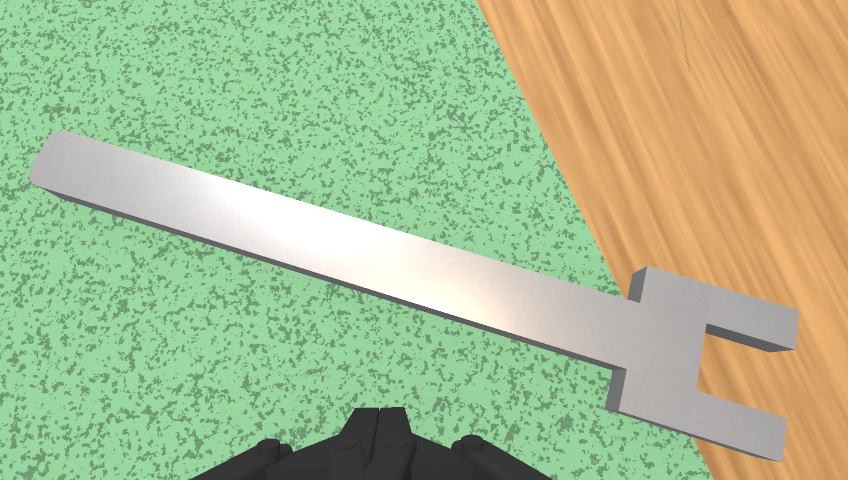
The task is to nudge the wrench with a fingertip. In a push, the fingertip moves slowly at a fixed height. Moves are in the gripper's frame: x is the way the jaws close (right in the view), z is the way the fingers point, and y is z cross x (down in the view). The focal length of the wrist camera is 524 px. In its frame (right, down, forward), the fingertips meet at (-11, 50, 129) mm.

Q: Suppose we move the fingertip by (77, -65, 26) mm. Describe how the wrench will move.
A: It slides, and turns counterclockwise by about 30° (seen from above).

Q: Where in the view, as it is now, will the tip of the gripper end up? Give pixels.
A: (652, 174)

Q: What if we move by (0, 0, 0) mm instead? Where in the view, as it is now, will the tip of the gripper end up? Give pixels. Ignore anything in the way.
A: (381, 441)
